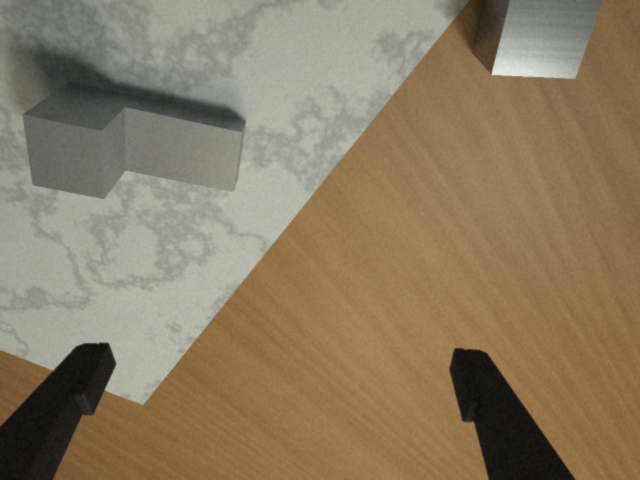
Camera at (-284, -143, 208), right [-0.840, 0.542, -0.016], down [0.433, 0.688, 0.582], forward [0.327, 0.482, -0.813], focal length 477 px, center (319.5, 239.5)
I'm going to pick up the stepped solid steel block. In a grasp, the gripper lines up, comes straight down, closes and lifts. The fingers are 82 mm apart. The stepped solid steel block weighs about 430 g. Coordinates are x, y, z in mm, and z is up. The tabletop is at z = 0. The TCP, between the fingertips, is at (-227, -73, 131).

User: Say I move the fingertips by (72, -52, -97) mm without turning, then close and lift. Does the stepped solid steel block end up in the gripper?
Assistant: Yes

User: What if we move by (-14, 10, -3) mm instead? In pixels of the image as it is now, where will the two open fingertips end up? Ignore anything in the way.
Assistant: (187, 347) and (518, 353)

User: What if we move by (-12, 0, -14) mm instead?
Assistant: (166, 294) and (483, 298)
